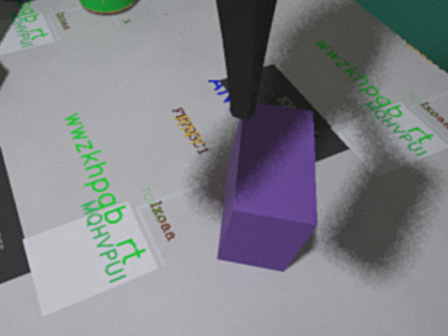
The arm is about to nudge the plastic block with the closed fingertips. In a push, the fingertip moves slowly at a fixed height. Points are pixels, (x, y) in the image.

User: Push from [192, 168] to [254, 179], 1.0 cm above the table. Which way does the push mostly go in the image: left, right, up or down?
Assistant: right

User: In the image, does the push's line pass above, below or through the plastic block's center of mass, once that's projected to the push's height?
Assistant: Above it

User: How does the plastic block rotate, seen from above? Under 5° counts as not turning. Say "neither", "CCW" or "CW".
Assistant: CW
